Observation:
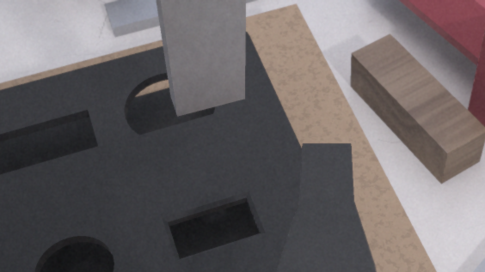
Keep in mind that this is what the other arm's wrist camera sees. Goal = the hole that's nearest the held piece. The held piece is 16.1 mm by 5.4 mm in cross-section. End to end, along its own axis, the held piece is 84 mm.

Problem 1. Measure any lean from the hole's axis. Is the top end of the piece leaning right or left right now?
Right
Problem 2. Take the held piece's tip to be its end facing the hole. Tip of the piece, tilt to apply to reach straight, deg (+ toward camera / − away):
12°
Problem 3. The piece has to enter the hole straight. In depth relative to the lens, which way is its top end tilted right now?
Toward the lens
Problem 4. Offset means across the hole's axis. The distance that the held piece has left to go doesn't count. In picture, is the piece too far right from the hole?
Yes
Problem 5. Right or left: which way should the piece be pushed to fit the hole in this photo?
It should be pushed to the left.
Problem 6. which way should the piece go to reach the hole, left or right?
left
